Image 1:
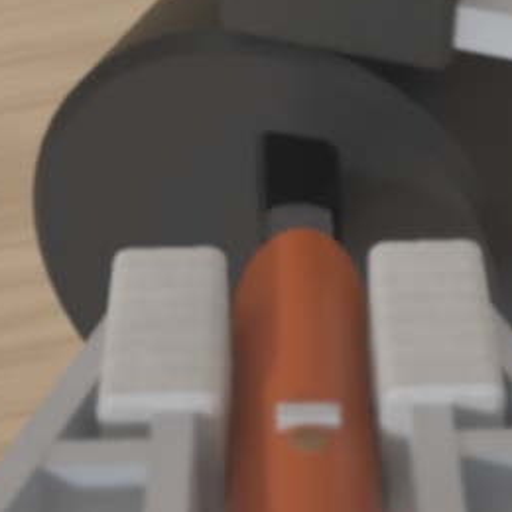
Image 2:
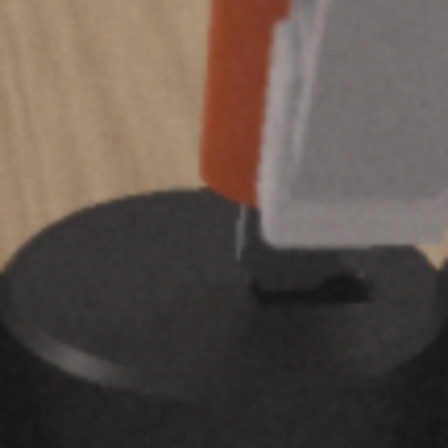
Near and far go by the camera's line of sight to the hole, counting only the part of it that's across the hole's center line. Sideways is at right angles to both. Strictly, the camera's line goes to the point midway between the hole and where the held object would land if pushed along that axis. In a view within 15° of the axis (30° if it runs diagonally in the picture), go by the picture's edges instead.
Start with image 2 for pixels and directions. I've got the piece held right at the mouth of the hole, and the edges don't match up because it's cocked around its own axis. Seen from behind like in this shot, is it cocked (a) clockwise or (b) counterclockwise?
a
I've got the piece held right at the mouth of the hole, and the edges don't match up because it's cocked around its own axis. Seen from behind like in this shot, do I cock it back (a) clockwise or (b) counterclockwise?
b
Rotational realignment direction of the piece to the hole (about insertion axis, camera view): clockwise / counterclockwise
counterclockwise
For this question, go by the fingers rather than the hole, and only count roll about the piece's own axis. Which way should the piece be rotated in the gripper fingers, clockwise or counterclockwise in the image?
Counterclockwise
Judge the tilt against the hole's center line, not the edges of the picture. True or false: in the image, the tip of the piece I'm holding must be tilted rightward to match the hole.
True
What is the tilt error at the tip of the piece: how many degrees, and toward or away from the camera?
21.3° away from the camera
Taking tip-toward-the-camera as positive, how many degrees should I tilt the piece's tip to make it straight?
21.3 degrees
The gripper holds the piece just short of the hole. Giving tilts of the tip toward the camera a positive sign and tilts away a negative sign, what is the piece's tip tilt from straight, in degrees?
-21.3°
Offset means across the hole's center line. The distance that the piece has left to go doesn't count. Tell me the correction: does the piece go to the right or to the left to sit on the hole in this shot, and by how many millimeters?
To the right, 2 millimeters
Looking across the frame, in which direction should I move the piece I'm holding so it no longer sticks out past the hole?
To the right.
